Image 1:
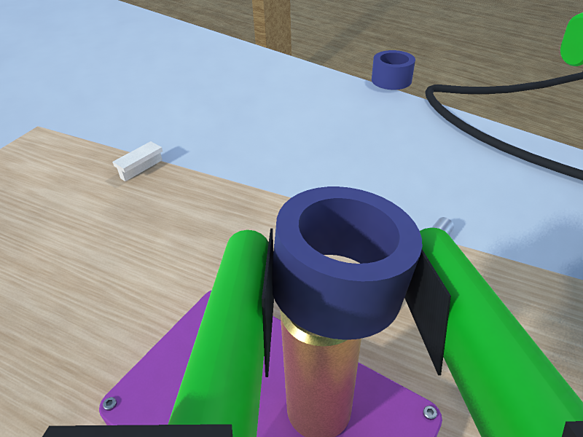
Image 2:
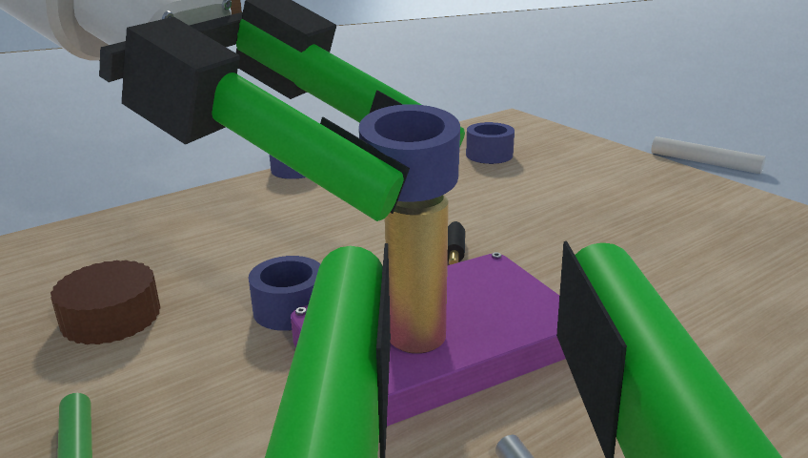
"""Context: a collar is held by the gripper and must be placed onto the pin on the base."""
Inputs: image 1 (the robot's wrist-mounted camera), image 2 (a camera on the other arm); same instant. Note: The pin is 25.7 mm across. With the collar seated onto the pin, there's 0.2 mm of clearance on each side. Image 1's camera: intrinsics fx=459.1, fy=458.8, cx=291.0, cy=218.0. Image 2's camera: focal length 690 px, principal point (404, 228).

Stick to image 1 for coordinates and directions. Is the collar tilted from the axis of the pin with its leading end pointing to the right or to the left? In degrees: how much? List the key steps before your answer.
Leading end at (335, 286)
20 mm back along its center line: (347, 233)
If it were straight, that would be at (339, 236)
The difference has a component of 8.8 px to the right
At about 3.89 px/mm, that's 8.8 / 3.89 = 2.3 mm
Its rear end leans asin(2.3 / 20) = 7° that way, so its leading end points to the left
Answer: 7 deg left

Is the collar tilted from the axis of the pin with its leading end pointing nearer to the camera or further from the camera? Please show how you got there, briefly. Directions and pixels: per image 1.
If it were straight, the collar would be seen about 40° from end-on
It's seen about 45° from end-on
Its rear end leans 45 - 40 = 5° further from the camera, so its leading end points nearer to the camera
Answer: nearer

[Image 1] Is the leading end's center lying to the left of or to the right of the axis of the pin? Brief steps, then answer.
Leading end at (335, 286), pin at (322, 305)
Gap along the axis ≈ 10.1 mm
Pushed straight on, it lands at (334, 307)
Its miss has a component of 12.4 px to the right
Scale that way ≈ 3.32 px/mm
Offset = 12.4 / 3.32 = 3.7 mm
Answer: right
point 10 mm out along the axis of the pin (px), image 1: (323, 284)
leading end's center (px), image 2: (409, 176)
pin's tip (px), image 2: (416, 197)
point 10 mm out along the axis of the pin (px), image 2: (416, 173)
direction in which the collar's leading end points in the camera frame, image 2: [0.01, 0.82, 0.57]
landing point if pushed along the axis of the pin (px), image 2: (410, 200)

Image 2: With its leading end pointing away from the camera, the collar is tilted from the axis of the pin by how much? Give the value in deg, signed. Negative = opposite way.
8

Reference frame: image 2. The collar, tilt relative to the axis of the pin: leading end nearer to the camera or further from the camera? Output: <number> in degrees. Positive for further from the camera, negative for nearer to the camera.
8
